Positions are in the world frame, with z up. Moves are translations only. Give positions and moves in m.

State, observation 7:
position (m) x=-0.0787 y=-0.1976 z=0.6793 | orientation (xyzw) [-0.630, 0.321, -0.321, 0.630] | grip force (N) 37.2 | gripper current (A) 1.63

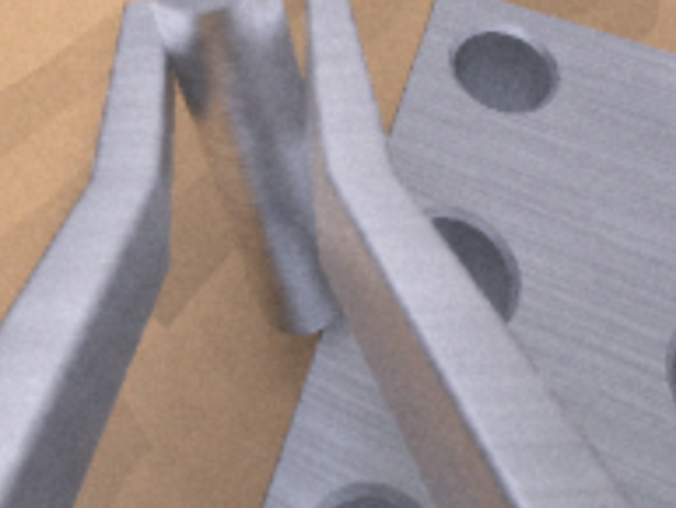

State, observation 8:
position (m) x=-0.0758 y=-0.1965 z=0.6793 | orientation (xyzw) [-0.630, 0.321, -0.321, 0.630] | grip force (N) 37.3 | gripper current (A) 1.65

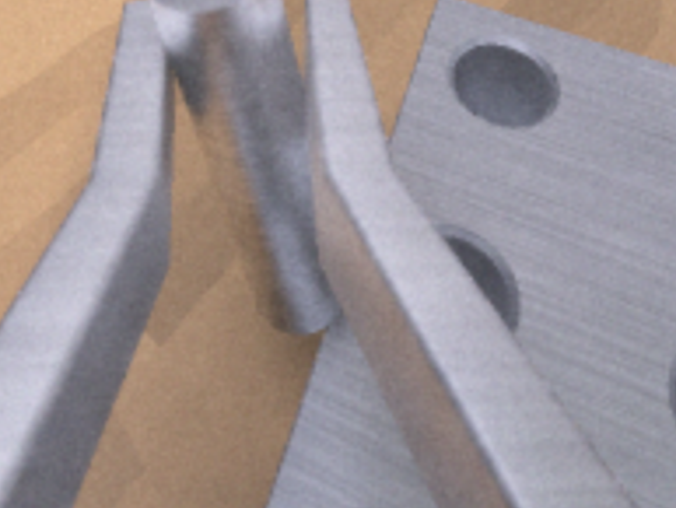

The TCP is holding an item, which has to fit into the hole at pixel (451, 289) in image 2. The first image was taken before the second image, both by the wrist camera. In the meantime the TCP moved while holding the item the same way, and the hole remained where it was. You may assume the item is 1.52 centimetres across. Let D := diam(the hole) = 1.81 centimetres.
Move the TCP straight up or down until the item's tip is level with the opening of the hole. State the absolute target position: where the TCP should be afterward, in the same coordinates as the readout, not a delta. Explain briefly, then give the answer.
Now at x=-0.0758 y=-0.1965 z=0.6793
Move by x=0.0000 y=0.0000 z=-0.0030
x: -0.0758 + 0.0000 = -0.0758
y: -0.1965 + 0.0000 = -0.1965
z: 0.6793 - 0.0030 = 0.6763
Answer: x=-0.0758 y=-0.1965 z=0.6763

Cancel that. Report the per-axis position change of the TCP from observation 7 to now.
x=0.0029 y=0.0011 z=0.0000
